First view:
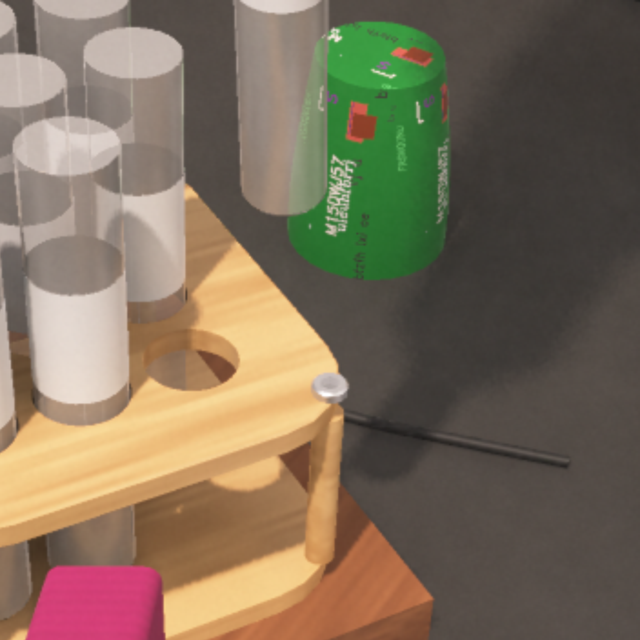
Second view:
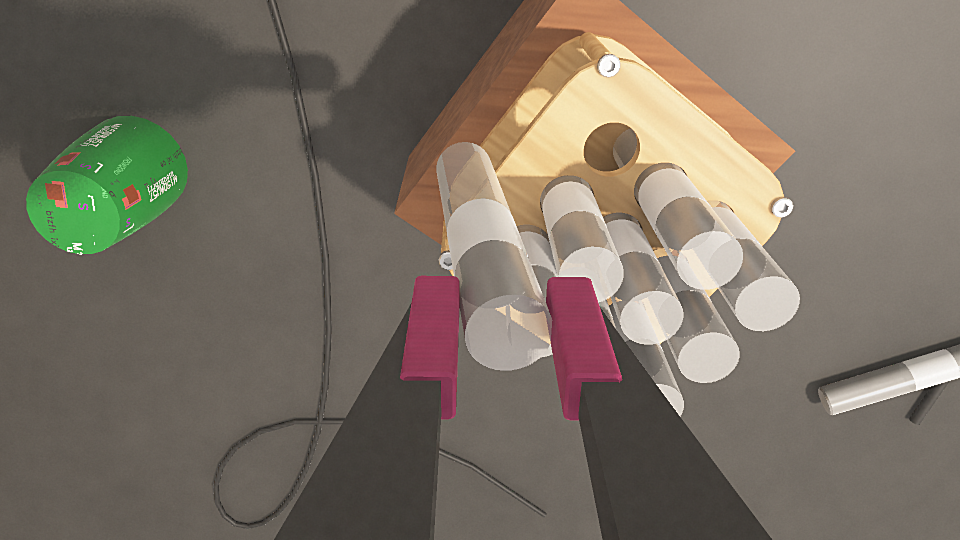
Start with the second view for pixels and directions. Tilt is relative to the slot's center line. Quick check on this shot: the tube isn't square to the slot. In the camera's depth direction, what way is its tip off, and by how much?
Toward the camera, 2°
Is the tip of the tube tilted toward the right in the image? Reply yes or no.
no
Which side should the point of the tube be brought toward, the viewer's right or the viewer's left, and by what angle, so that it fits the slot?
The viewer's right, 6°
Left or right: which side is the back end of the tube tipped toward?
Right
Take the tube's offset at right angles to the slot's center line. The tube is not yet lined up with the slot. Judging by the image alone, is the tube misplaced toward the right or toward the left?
Toward the left
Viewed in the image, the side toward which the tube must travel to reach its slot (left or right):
Right
